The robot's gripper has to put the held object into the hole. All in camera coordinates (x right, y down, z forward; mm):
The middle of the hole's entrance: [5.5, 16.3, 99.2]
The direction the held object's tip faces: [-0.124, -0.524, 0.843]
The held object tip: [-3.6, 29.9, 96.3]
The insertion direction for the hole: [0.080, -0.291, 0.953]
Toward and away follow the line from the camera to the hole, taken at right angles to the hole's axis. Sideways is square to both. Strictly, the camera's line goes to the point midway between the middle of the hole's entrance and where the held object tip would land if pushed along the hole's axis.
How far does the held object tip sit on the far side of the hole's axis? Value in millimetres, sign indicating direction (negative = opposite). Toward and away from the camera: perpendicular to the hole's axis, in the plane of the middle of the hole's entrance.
13.1

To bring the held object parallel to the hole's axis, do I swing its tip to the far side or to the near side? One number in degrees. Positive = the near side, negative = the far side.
-14

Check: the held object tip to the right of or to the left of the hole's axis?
left

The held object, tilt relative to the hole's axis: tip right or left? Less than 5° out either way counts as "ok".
left
